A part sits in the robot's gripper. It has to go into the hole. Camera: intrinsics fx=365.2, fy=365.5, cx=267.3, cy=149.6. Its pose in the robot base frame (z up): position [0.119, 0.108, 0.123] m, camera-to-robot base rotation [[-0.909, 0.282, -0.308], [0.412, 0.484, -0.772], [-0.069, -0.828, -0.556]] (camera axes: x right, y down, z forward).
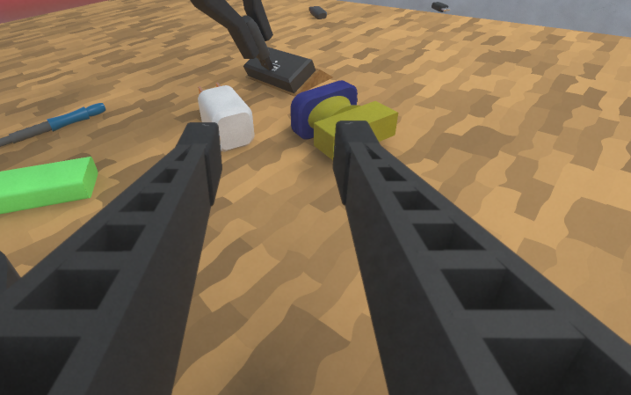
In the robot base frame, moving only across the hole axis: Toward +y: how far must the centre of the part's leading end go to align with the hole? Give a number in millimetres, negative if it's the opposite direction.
-1
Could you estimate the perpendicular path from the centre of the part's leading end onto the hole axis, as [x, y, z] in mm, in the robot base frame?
[-3.1, -1.3, 1.4]
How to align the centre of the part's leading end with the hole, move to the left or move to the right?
right
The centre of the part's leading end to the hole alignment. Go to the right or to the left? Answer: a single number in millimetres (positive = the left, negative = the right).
-3
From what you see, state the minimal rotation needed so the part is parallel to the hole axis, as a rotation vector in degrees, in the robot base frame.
[1, 0, 0]
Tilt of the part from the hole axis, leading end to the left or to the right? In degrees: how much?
0°
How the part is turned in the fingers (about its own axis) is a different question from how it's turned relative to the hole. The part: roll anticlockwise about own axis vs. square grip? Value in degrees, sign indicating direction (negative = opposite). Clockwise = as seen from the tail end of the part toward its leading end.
-24
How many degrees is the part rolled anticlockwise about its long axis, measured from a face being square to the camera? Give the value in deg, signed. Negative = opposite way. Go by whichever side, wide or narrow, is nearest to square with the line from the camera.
20
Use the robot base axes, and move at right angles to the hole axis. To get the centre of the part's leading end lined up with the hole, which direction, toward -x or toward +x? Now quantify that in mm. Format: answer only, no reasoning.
3 mm -x
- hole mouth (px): [271, 66]
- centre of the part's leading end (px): [267, 66]
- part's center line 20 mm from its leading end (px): [258, 46]
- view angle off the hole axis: 55°
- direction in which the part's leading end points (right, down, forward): [0.36, 0.58, 0.73]
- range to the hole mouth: 29.8 cm
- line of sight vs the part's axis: 55°
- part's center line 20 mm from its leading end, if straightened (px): [258, 46]
